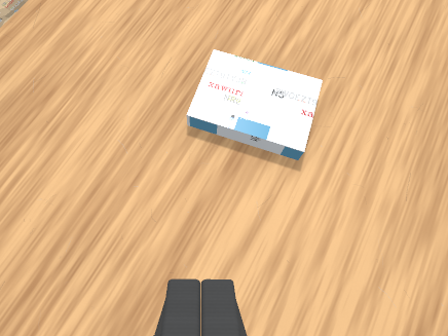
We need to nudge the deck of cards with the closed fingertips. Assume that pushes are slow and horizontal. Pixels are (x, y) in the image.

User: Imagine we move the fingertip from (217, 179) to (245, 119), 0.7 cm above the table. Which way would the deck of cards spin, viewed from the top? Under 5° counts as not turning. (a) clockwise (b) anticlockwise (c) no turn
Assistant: c
